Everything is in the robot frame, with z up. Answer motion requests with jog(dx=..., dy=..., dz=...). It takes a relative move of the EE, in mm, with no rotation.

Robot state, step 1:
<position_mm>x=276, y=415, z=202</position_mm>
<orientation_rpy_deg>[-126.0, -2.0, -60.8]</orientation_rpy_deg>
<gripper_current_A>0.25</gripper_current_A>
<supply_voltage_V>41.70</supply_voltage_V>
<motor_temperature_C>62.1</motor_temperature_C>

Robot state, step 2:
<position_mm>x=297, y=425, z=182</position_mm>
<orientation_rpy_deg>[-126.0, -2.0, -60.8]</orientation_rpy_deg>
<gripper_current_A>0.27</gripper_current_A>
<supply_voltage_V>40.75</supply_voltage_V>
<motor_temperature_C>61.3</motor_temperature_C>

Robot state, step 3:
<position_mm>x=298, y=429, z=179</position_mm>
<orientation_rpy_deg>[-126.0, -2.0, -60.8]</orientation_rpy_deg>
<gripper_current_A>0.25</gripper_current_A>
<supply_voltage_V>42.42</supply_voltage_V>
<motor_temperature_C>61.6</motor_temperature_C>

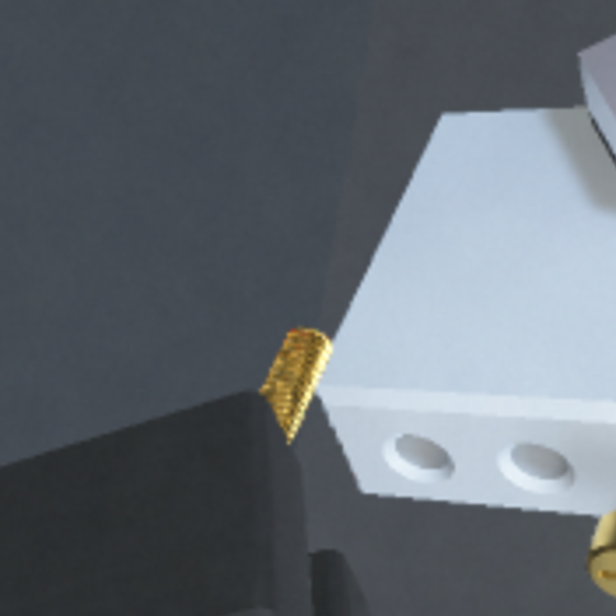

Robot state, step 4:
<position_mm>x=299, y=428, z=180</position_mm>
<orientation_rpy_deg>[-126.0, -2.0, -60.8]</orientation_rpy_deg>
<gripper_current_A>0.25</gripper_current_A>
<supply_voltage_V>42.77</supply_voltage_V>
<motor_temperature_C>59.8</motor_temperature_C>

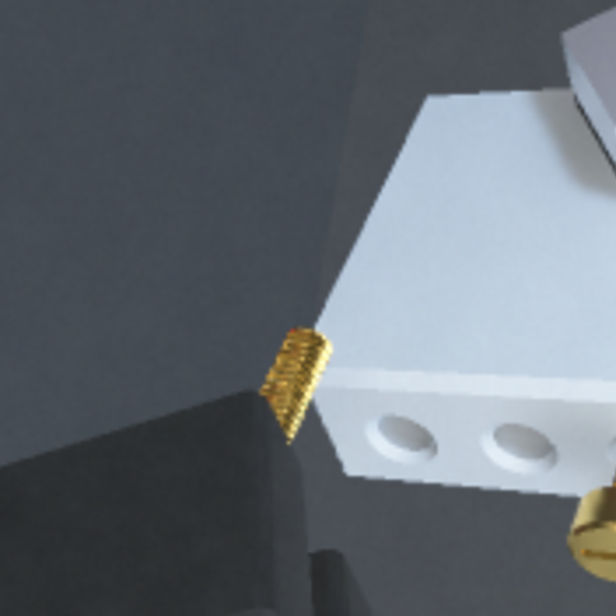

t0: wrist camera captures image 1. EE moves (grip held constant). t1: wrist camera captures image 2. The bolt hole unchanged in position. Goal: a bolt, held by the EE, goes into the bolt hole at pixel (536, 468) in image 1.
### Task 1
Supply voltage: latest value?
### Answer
42.77 V
